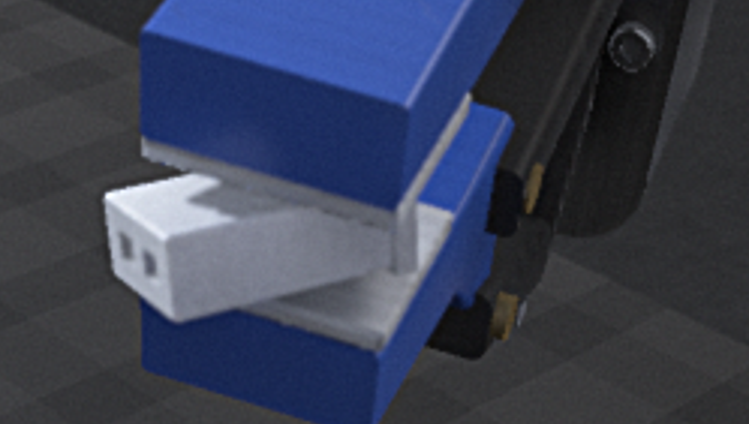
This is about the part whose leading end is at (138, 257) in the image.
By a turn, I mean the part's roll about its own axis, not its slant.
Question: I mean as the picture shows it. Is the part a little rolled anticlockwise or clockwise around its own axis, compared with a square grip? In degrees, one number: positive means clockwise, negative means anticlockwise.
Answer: -16
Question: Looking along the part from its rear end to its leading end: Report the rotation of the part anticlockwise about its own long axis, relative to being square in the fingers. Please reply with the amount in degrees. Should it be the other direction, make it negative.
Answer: -16
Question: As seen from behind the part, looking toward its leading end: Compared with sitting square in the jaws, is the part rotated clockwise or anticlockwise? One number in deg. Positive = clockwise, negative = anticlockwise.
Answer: 16
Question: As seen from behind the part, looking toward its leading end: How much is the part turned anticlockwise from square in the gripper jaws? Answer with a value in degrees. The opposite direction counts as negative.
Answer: -16
